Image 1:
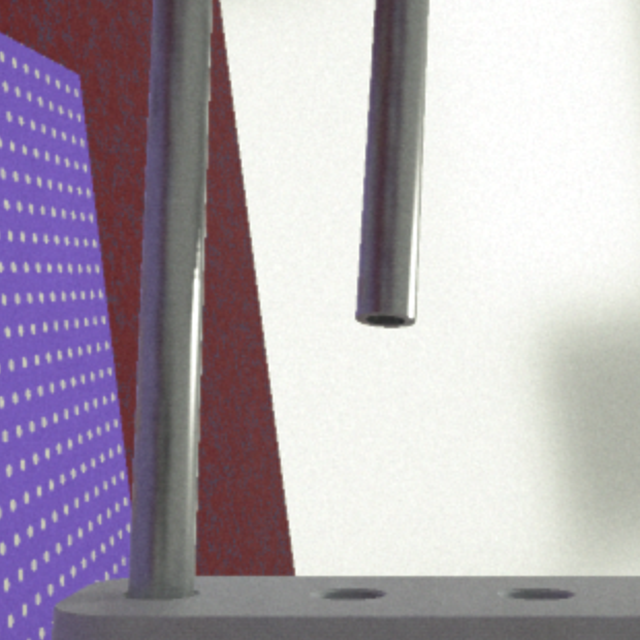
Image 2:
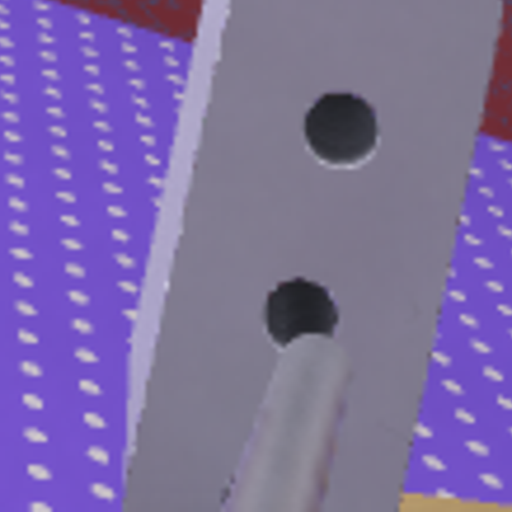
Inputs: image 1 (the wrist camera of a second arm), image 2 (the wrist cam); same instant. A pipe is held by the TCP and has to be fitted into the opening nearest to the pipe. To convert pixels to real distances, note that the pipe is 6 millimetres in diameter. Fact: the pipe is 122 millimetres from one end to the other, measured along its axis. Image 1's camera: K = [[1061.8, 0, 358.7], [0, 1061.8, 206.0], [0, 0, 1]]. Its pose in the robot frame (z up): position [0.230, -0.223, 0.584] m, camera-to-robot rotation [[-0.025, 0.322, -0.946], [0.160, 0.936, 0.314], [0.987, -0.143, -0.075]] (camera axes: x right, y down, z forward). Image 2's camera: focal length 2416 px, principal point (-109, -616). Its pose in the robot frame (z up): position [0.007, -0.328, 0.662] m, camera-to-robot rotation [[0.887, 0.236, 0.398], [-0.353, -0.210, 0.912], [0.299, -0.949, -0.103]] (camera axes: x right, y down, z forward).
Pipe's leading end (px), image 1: (385, 320)
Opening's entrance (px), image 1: (348, 593)
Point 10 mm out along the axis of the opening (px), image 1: (348, 482)
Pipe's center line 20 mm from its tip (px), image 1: (395, 135)
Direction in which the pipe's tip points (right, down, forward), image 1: [-0.06, 0.94, -0.35]
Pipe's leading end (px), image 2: (315, 372)
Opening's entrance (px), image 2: (301, 318)
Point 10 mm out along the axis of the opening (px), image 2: (307, 355)
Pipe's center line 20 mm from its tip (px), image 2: (294, 439)
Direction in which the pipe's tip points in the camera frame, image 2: [0.24, 0.15, 0.96]
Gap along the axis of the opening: 25.4 mm
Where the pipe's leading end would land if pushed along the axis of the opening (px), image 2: (298, 276)
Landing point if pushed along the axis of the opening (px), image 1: (387, 592)

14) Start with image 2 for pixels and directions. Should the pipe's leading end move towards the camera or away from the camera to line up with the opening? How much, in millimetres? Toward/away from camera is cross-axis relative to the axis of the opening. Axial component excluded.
3.7 mm away

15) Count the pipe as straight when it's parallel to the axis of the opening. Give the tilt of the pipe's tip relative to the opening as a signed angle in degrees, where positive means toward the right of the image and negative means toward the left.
+7°

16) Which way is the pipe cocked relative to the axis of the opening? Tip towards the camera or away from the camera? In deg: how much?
6° away

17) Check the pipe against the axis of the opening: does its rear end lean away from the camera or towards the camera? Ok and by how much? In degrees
6° towards

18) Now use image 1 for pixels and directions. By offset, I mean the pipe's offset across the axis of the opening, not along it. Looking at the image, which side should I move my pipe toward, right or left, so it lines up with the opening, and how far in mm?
Left, 3.6 mm

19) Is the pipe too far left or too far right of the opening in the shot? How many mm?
Right, 3.6 mm
